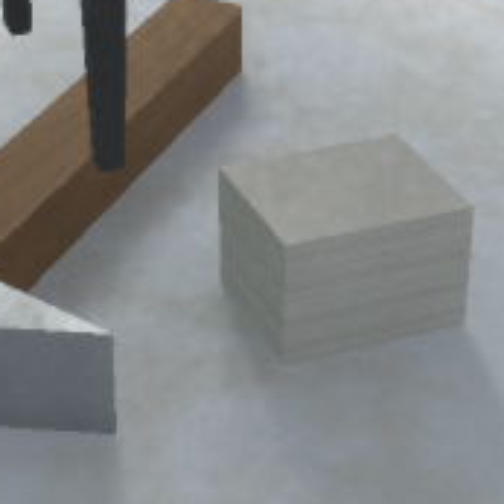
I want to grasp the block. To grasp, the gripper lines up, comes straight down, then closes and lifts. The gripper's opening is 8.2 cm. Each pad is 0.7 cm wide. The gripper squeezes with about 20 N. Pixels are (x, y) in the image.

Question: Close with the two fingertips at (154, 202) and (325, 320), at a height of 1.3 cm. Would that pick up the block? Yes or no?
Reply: No
